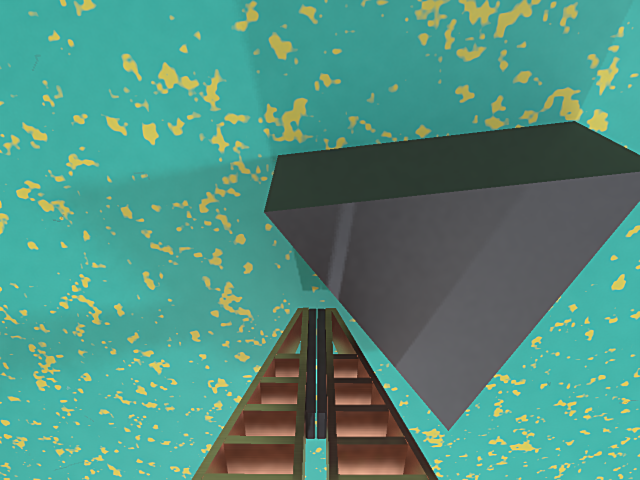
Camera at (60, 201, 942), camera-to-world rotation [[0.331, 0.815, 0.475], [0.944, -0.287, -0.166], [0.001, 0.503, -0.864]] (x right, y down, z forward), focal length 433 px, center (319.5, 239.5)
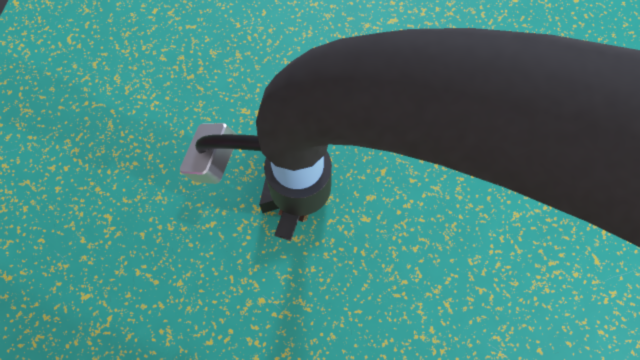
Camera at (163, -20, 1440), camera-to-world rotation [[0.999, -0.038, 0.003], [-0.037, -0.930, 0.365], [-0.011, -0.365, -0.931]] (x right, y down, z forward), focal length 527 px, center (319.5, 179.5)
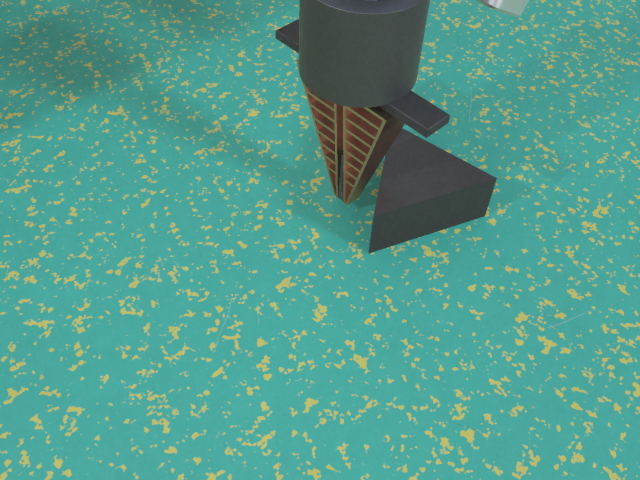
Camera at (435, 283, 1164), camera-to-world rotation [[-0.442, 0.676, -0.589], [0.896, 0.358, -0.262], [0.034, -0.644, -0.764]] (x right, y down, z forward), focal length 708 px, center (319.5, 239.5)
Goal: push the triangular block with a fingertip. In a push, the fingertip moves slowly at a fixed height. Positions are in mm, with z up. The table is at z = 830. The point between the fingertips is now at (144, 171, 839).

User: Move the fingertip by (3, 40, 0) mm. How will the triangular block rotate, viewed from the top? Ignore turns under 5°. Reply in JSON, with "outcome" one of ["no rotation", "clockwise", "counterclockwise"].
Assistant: {"outcome": "counterclockwise"}

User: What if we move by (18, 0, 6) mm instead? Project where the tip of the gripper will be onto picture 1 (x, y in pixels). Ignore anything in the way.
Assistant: (337, 375)
